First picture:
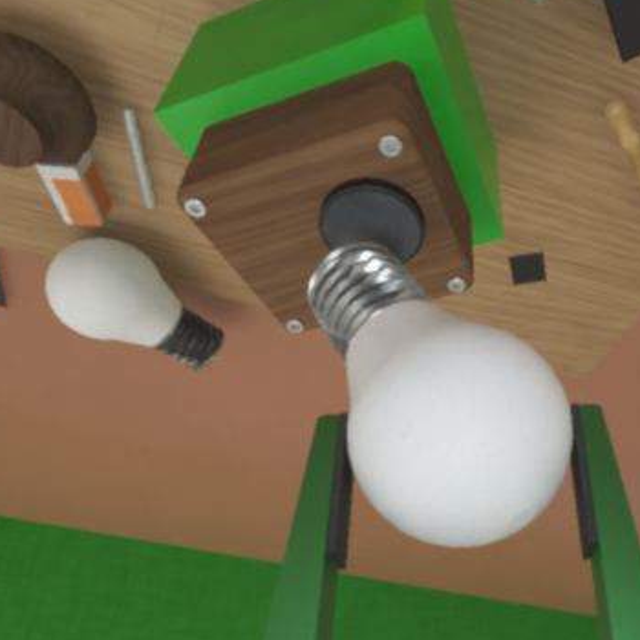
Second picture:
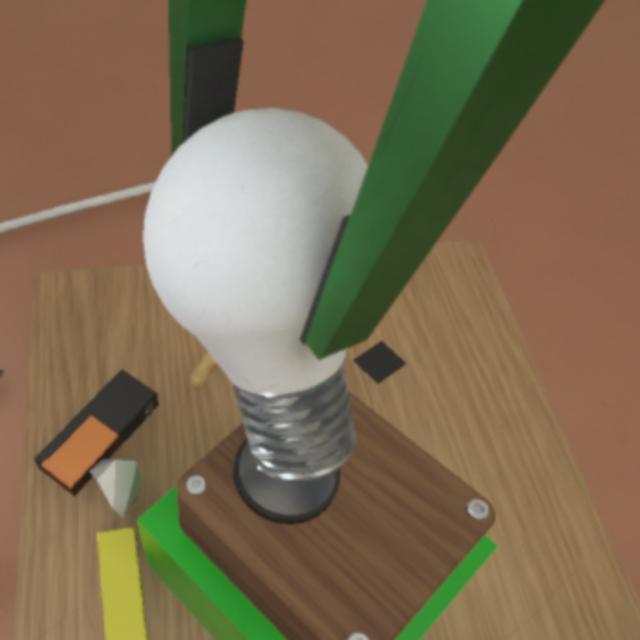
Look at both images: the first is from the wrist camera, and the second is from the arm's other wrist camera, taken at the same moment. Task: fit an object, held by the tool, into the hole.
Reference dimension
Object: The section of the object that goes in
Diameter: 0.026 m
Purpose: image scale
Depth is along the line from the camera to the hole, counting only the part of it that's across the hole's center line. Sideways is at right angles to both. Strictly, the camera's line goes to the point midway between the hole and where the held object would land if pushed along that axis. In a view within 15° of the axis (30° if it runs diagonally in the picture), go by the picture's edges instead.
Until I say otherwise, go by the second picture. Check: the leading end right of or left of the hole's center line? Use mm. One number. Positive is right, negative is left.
+1.9

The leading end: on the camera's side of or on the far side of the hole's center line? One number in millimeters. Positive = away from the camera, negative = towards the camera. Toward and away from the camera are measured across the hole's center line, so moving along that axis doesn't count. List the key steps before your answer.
The second picture: leading end at [302, 448], hole at [287, 469]
The first picture: leading end at [352, 281], hole at [372, 231]
Let g be the gap along the axis, d the offset away from the second picture's camera, and s the offset to the right in the second picture
s ≈ 1.9 mm
In the second picture it looks 6.1 mm out along the axis: 0.42 g + 0.91 d - 0.01 s = 6.1
In the first picture it looks 13.3 mm out along the axis: 0.64 g + 0.45 d + 0.62 s = 13.3
Solving: g = 21.0 mm, d = -3.0 mm
=> -3.0

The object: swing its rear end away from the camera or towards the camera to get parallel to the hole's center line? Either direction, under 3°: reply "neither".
towards

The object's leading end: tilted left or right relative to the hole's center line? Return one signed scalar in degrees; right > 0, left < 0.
+23
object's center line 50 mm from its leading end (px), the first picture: [448, 415]
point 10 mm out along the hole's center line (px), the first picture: [369, 255]
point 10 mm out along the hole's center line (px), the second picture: [292, 454]
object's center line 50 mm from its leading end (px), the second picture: [264, 261]
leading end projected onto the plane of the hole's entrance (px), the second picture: [290, 480]
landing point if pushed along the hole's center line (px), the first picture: [359, 229]
